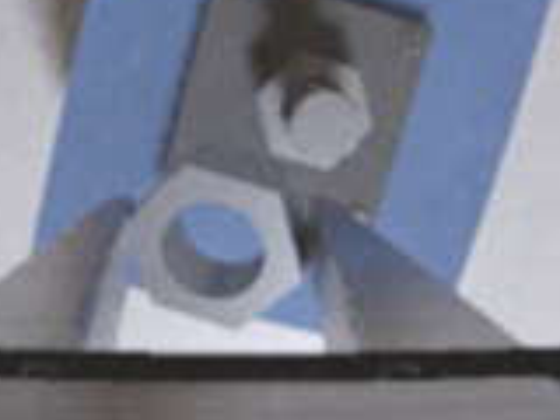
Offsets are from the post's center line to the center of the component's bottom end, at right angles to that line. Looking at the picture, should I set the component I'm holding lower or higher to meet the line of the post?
higher
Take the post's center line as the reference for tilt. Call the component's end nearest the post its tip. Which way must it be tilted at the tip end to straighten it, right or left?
left
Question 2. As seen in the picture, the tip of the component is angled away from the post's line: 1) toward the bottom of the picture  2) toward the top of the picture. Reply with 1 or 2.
2
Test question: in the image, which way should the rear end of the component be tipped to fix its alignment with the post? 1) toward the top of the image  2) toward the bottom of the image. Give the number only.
1
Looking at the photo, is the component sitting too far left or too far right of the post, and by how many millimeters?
Too far left, 20.7 mm
